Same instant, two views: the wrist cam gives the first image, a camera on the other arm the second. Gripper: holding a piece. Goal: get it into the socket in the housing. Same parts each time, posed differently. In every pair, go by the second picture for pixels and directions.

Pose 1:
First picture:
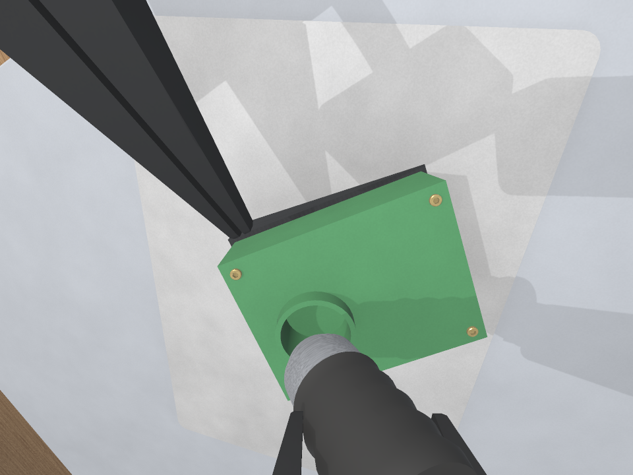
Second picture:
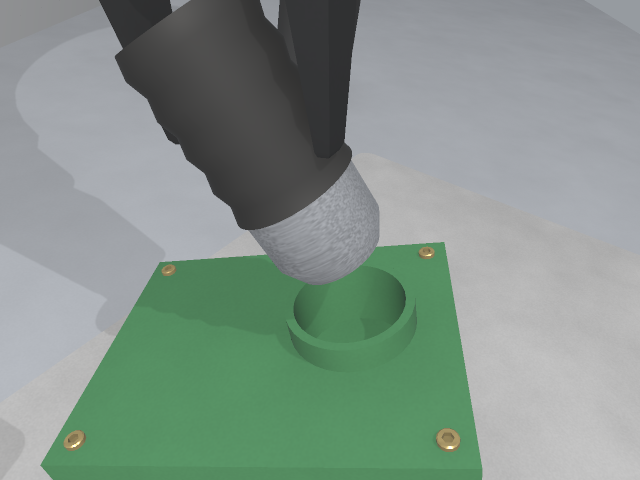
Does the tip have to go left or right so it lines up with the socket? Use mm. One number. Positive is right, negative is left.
0.3
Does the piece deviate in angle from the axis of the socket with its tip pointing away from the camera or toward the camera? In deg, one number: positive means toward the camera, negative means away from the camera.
5.2
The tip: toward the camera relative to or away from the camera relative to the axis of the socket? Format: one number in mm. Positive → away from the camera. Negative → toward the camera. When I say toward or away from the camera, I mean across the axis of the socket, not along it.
-0.1
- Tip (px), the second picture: (338, 252)
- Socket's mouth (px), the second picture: (348, 300)
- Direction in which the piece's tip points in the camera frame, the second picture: [0.51, 0.74, 0.44]

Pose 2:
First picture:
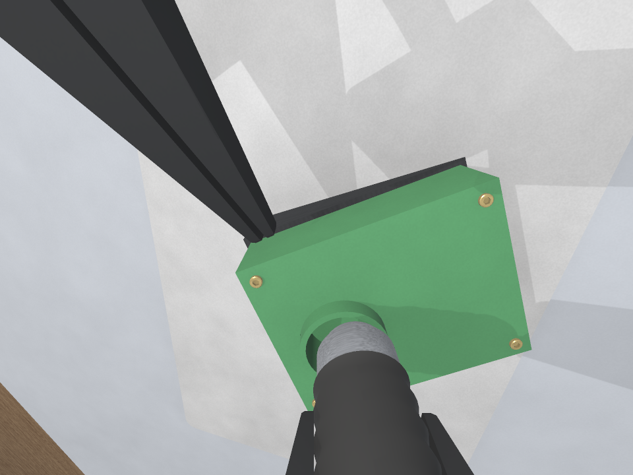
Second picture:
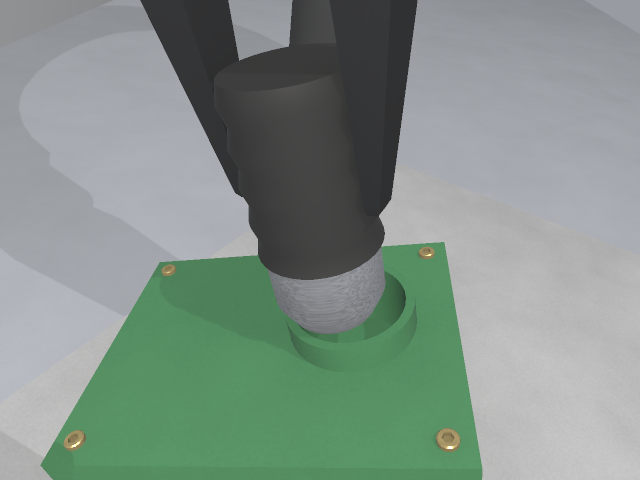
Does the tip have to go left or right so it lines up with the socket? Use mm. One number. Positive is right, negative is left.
3.8
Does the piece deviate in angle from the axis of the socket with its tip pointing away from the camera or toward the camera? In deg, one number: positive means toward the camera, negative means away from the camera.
0.0
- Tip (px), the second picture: (333, 303)
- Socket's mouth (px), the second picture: (348, 300)
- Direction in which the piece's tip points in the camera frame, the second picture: [0.16, 0.81, 0.56]

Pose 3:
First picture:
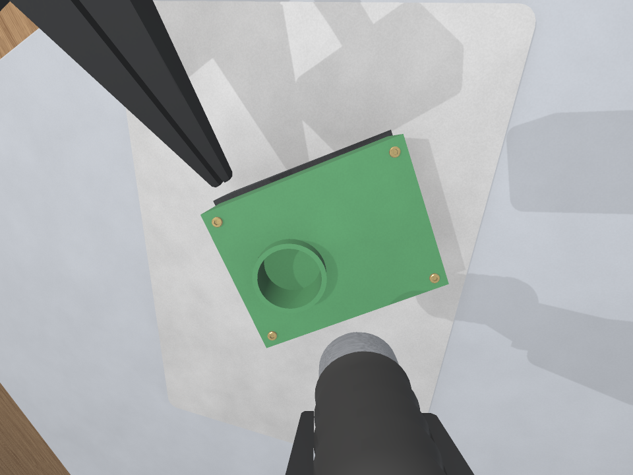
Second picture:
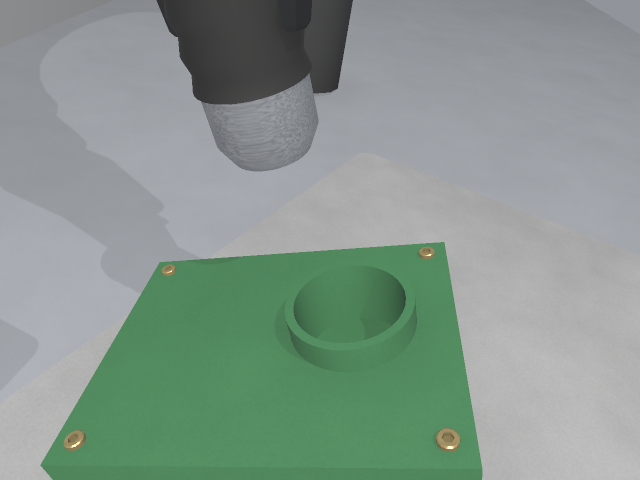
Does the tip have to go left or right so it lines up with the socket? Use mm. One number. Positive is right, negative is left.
10.9
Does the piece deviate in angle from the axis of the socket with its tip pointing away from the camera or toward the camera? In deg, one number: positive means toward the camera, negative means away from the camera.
-4.7
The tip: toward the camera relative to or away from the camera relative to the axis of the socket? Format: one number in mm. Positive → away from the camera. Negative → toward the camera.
29.1
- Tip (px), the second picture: (272, 149)
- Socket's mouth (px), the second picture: (348, 300)
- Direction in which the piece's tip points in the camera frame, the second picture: [0.18, 0.76, 0.63]
